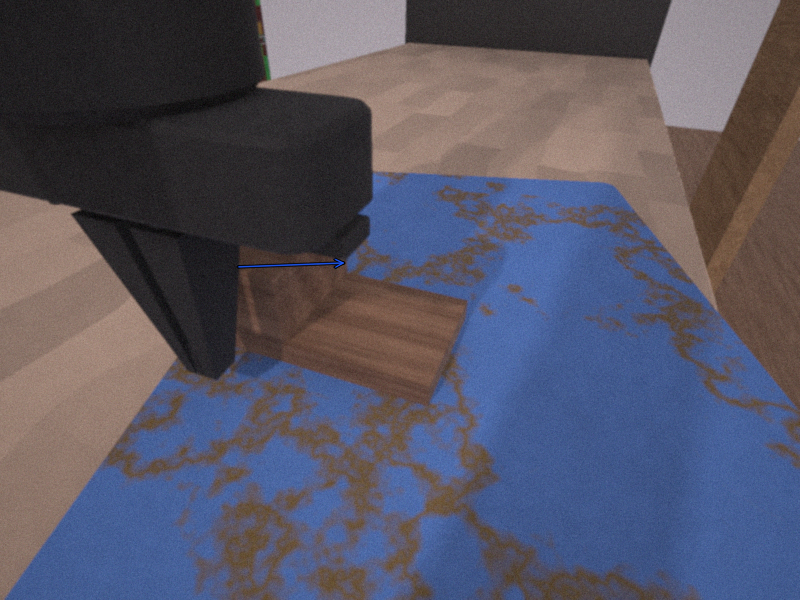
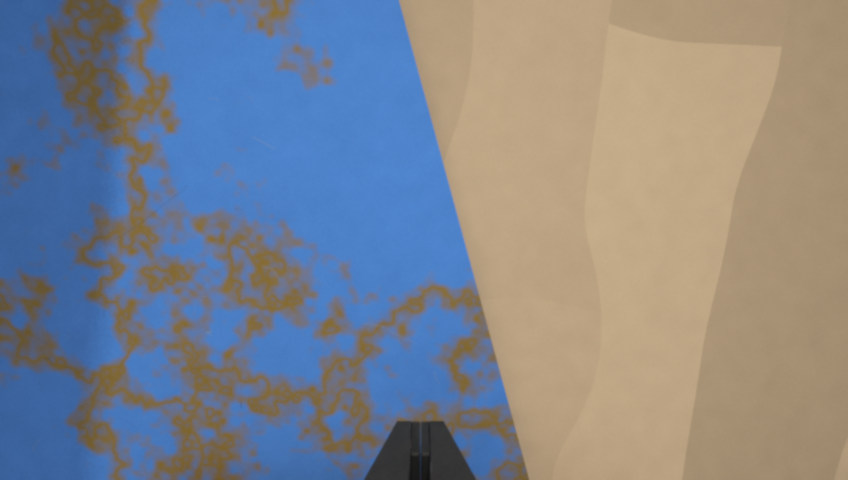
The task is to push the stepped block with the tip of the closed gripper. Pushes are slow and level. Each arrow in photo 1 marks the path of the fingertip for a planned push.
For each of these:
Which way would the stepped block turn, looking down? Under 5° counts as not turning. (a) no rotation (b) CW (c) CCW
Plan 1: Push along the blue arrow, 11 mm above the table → b
